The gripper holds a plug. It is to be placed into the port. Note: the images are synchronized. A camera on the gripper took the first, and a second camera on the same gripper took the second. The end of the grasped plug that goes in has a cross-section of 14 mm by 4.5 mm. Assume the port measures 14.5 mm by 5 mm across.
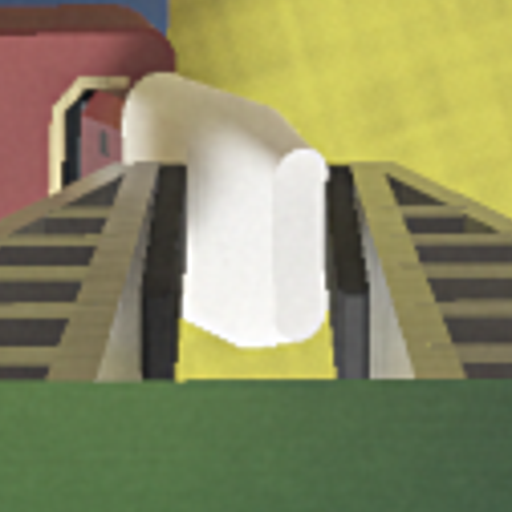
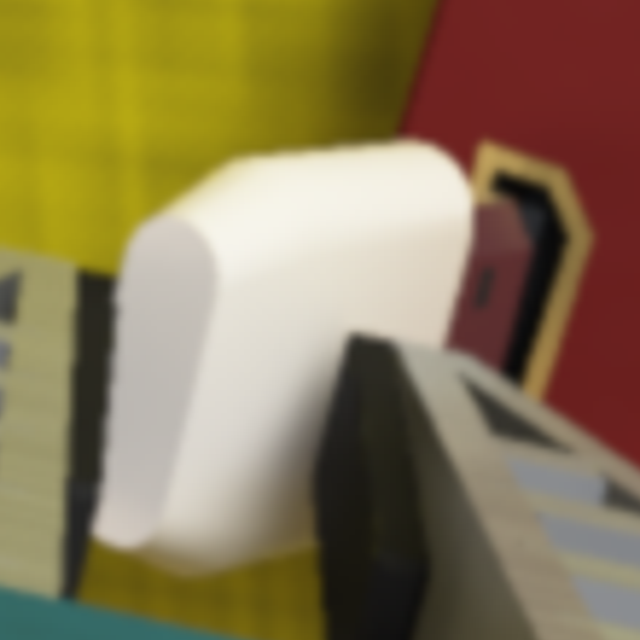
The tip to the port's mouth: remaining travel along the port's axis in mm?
2 mm

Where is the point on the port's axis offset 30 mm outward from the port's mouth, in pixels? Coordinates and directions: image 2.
[379, 443]

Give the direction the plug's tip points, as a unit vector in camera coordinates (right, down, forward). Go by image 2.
[0.58, 0.02, 0.81]

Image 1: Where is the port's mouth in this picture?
[88, 163]

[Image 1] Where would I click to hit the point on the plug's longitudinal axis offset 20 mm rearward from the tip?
[227, 215]

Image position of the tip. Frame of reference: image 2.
[476, 321]

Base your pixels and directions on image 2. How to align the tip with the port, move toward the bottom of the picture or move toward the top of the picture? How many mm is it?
0 mm

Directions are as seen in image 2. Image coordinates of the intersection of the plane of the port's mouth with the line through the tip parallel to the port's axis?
[482, 313]

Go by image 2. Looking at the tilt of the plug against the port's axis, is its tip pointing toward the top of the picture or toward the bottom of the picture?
down

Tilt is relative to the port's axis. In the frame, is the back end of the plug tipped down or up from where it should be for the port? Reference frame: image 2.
up

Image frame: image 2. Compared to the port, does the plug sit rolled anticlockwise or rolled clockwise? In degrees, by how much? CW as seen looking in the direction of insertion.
3° anticlockwise

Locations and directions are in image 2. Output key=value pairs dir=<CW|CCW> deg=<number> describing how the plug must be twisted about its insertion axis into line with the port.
dir=CW deg=3

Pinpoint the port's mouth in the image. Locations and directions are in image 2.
[500, 307]

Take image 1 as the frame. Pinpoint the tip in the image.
[101, 162]

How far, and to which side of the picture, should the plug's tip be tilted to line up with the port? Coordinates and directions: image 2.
20° to the left

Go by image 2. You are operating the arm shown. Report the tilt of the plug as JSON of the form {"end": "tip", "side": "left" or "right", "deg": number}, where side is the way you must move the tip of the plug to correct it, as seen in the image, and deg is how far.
{"end": "tip", "side": "left", "deg": 20}

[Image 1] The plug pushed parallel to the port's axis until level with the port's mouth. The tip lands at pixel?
[96, 156]

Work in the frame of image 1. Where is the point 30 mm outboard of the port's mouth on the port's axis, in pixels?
[162, 264]

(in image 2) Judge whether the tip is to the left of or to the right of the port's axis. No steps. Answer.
left

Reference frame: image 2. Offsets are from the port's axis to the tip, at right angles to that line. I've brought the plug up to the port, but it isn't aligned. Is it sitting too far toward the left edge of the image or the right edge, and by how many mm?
The left edge, 1 mm

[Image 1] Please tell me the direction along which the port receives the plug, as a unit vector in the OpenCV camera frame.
[-0.26, -0.14, 0.96]
